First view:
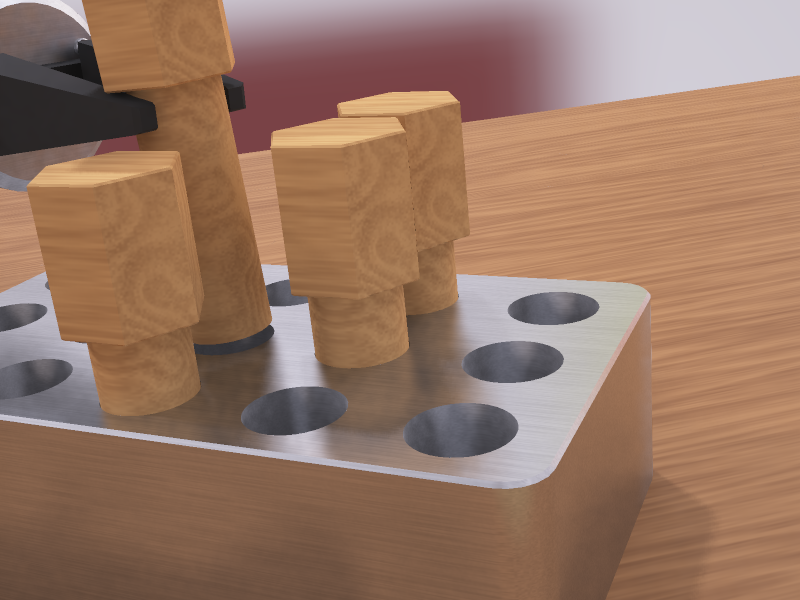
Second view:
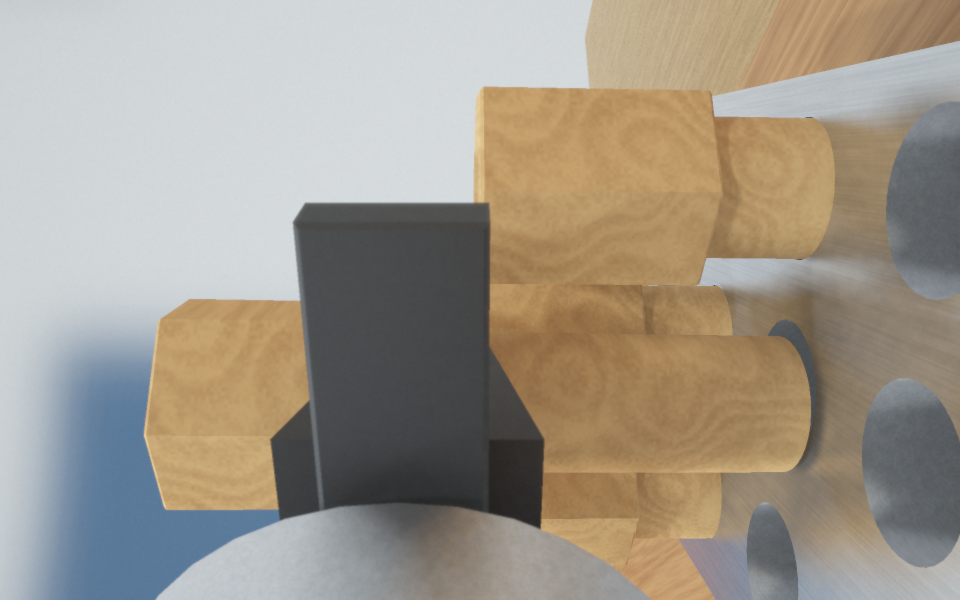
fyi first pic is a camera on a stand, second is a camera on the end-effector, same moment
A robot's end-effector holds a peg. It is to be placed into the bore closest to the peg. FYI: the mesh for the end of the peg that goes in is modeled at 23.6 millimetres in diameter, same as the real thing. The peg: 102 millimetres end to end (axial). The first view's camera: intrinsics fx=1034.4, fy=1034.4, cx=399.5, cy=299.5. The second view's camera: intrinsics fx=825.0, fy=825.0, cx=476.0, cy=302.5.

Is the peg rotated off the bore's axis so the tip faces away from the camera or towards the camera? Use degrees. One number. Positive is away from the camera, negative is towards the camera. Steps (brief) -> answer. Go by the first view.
If it were straight, the peg would be seen about 70° from end-on
It's seen about 70° from end-on
Its rear end leans 70 - 70 = 0°
=> 0
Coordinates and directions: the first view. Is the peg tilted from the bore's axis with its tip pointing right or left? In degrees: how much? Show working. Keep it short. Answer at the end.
Tip at [228, 326]
50 mm back along its center line: [187, 143]
If it were straight, that would be at [198, 142]
The difference has a component of 10.9 px left
At about 4.04 px/mm, that's 10.9 / 4.04 = 2.7 mm
Its rear end leans asin(2.7 / 50) = 3° that way, so its tip points right
=> Right, 3 degrees
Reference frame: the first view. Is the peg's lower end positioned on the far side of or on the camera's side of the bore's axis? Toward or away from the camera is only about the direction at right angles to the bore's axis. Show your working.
The first view: tip at [228, 326], bore at [229, 336]
The second view: tip at [777, 403], bore at [785, 387]
Let g be the gap along the axis, d the offset away from the first view's camera, and s the offset to the right in the first view
s ≈ 0.3 mm
In the first view it looks 2.7 mm out along the axis: 0.93 g + 0.36 d = 2.7
In the second view it looks 2.8 mm across the axis (down is positive): 0.94 d + 0.34 s = 2.8
Solving: g = 1.8 mm, d = 2.9 mm
=> Far side
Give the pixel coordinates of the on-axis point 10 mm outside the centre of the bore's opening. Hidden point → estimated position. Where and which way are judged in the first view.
[223, 301]
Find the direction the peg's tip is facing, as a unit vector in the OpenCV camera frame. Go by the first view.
[0.15, 0.93, 0.34]
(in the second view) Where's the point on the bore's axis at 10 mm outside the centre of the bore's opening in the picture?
[729, 387]
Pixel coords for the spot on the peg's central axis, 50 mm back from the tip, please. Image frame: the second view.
[493, 401]
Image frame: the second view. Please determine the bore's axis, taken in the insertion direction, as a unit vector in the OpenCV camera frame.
[1.00, 0.01, 0.04]
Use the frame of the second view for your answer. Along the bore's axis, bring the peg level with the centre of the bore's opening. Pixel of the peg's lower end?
[787, 403]
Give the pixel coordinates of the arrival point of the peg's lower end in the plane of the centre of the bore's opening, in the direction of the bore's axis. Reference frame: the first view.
[229, 332]
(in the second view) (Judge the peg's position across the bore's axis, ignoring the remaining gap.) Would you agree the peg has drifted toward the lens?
Yes
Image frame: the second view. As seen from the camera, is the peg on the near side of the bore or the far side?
near
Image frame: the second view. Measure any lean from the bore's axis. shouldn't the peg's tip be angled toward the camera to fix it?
yes
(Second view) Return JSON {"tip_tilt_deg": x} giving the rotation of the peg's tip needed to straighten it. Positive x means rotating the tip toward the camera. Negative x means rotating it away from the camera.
{"tip_tilt_deg": 3}
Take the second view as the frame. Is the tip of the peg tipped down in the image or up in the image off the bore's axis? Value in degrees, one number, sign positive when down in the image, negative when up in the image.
0
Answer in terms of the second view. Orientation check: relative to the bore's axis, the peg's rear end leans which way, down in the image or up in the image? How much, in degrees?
0 degrees
